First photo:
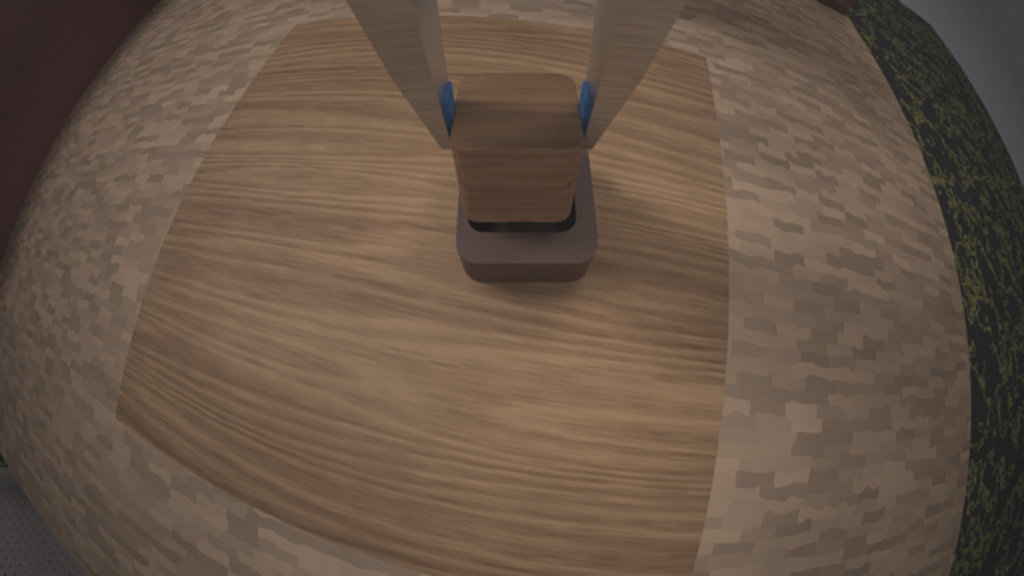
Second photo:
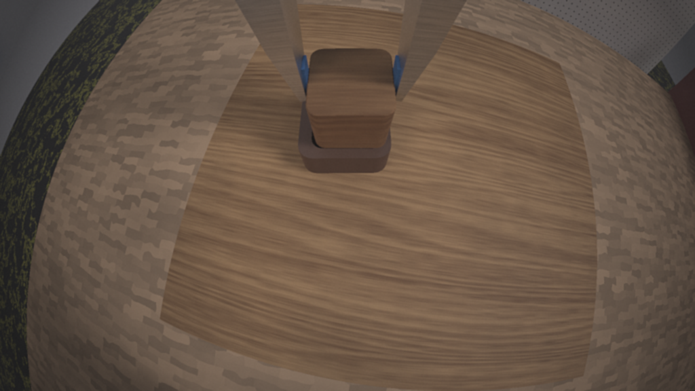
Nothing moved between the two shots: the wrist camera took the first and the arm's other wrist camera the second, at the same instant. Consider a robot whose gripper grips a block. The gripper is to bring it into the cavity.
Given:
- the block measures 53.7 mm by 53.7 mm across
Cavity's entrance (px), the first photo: (521, 185)
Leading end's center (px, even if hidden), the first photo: (517, 180)
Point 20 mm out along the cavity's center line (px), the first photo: (522, 163)
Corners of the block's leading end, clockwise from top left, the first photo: (470, 146), (563, 146), (570, 221), (463, 221)
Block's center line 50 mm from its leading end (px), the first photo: (516, 106)
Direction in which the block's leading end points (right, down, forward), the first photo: [0.00, 0.42, 0.91]
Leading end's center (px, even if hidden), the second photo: (350, 116)
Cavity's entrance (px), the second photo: (347, 117)
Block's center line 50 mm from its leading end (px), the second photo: (350, 78)
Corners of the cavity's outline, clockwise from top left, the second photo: (315, 92), (380, 91), (384, 148), (310, 148)
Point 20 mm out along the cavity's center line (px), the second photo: (347, 102)
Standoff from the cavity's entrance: 3.0 mm
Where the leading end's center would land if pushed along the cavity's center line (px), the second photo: (350, 119)
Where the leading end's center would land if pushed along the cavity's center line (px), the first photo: (517, 183)

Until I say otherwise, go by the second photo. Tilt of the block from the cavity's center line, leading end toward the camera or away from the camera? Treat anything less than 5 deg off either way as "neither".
Away

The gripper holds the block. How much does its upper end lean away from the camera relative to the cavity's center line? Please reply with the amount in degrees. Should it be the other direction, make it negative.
-6

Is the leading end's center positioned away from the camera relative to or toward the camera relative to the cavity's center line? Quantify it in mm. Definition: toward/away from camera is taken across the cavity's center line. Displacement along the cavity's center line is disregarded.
Toward, 1.3 mm

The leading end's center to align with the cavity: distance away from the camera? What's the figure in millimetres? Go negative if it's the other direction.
1.3

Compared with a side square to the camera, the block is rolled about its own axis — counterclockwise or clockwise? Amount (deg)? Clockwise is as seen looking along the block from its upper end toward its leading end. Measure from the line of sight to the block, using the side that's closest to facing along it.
0 deg

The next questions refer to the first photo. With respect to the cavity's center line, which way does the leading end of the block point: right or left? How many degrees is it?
0 deg

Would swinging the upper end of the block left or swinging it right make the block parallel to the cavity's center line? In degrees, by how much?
0 deg

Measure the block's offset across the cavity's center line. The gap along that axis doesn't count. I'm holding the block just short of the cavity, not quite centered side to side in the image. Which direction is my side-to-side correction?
Rightward.

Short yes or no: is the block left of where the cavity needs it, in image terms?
Yes
